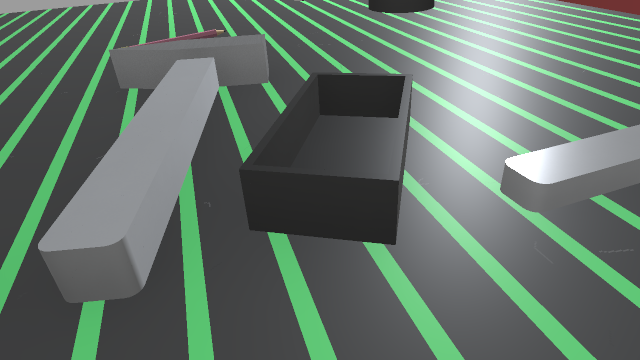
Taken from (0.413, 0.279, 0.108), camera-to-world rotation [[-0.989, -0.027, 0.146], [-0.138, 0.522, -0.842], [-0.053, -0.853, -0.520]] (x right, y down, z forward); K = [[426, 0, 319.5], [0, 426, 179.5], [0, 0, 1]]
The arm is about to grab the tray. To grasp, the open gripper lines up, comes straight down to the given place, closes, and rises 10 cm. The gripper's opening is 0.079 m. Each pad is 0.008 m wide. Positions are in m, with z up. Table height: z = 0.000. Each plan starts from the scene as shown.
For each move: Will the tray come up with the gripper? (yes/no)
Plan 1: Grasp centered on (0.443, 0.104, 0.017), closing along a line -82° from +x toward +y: no
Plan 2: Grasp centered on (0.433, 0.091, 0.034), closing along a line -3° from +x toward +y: no
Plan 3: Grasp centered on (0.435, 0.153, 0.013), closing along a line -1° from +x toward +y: no
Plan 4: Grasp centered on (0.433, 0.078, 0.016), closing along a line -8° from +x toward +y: yes
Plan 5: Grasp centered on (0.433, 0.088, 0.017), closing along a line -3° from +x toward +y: yes
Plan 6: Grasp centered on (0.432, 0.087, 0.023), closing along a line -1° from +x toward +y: yes
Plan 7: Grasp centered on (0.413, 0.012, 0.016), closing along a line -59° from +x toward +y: no
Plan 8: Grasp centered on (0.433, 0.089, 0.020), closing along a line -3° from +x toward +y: yes
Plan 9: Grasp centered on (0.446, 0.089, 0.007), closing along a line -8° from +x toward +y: no
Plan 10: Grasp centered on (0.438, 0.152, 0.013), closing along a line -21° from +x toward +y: no
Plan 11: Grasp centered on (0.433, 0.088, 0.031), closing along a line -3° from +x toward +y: no
